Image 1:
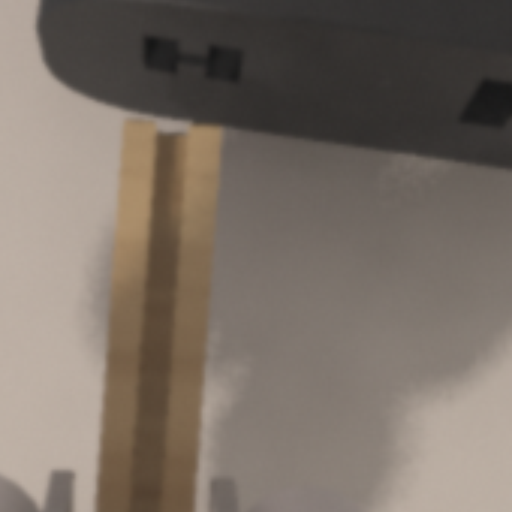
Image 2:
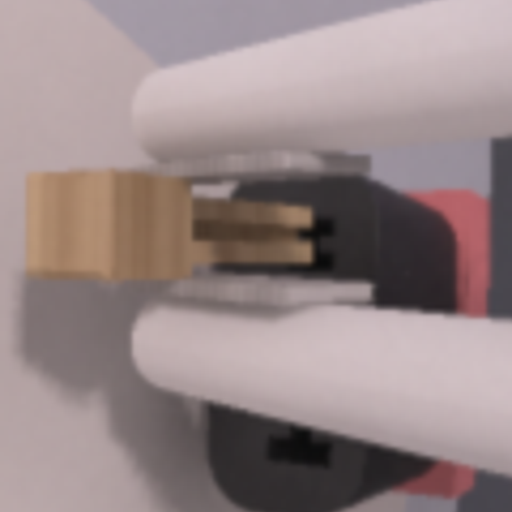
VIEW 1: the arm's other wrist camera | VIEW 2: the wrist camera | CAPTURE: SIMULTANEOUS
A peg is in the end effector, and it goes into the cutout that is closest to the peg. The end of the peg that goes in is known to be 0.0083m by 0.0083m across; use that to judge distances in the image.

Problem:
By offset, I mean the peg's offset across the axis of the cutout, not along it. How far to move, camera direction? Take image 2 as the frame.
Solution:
1.5 mm toward the camera.

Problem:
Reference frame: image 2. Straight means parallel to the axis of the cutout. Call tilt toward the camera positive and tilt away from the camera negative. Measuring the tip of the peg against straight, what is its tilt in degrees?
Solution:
-2°

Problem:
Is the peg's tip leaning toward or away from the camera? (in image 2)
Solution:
It's leaning away from the camera.

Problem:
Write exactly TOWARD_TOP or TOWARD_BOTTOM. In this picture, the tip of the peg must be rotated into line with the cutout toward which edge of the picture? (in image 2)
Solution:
TOWARD_BOTTOM
